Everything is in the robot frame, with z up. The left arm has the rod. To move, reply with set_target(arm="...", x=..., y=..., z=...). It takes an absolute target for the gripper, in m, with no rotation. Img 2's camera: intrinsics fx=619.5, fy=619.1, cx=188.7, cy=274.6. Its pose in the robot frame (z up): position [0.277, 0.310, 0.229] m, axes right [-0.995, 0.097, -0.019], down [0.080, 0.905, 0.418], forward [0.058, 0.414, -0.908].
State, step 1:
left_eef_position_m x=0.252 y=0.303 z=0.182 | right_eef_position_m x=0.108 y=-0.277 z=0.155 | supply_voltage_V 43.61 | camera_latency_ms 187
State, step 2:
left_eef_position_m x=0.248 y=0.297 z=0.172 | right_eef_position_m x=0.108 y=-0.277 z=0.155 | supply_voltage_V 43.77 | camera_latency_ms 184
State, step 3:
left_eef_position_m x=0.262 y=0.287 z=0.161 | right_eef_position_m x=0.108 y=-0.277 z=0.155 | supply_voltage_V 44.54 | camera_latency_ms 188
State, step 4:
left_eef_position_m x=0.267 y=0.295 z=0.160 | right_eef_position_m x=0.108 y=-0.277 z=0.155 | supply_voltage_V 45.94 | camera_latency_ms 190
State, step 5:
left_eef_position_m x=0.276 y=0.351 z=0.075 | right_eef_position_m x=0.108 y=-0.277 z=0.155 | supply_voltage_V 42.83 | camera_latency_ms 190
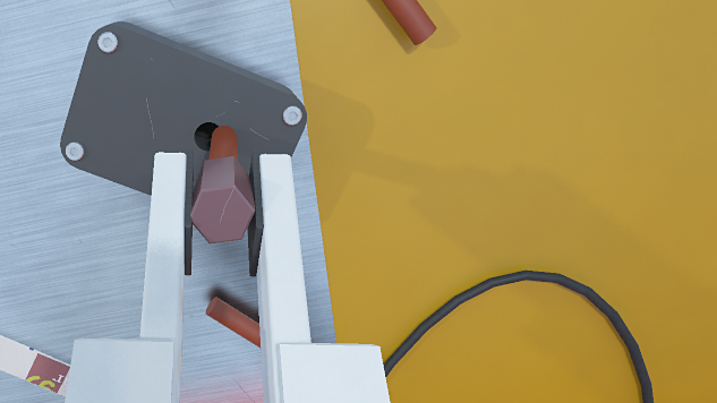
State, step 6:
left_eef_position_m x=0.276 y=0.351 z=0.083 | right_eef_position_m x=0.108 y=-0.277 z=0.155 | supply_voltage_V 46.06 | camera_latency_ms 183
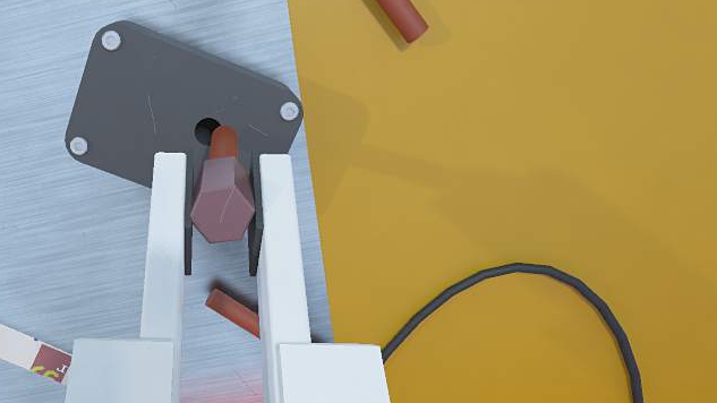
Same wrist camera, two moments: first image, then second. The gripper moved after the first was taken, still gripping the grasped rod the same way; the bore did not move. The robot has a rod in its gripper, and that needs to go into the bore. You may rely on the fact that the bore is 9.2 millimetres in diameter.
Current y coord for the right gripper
-0.277 m
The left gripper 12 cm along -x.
set_target(arm="left", x=0.156, y=0.351, z=0.083)
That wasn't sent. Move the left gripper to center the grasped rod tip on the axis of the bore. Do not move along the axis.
set_target(arm="left", x=0.281, y=0.350, z=0.083)
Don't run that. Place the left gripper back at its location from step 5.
set_target(arm="left", x=0.276, y=0.351, z=0.075)
